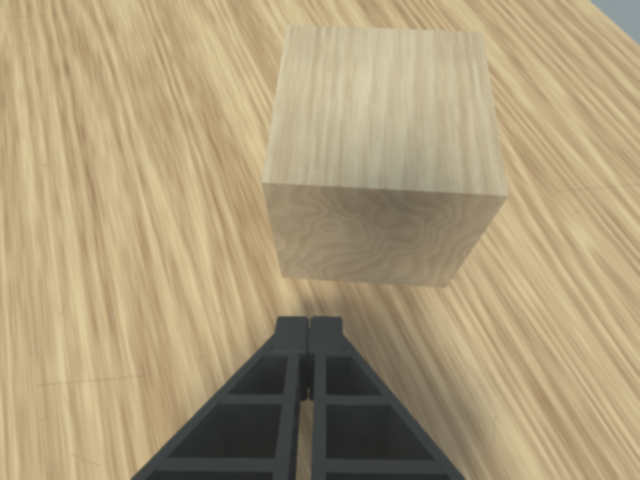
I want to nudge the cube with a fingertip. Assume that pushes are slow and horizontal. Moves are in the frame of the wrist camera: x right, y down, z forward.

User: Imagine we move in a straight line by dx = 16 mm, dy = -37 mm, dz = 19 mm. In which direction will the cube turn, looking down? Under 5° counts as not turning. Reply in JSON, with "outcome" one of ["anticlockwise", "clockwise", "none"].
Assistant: {"outcome": "none"}

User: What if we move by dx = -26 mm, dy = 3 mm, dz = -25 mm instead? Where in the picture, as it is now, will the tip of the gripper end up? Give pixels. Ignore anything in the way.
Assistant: (204, 374)

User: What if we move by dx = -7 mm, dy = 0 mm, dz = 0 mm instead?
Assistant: (287, 339)
